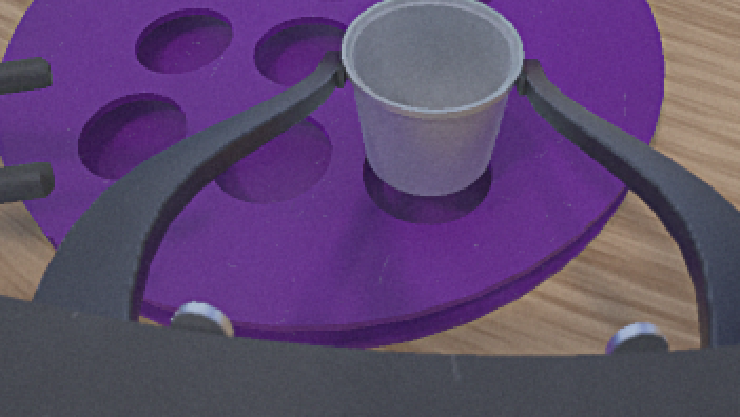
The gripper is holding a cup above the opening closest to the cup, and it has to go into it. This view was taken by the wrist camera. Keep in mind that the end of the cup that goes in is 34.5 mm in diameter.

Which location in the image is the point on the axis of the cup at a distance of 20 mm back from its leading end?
(430, 93)
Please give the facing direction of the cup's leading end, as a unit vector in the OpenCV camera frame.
[0.00, 0.74, 0.67]
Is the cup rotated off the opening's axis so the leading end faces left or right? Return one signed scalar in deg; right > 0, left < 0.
0
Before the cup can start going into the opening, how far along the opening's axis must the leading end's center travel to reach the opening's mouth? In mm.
11.2 mm
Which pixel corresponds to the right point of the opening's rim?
(492, 173)
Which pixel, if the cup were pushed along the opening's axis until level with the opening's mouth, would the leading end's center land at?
(427, 170)
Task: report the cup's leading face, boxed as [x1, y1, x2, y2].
[365, 100, 491, 195]
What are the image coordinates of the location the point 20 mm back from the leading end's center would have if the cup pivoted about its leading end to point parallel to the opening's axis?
(430, 93)
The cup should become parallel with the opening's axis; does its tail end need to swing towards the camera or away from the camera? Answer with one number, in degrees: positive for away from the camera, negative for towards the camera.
0
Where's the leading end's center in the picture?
(428, 145)
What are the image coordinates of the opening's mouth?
(427, 170)
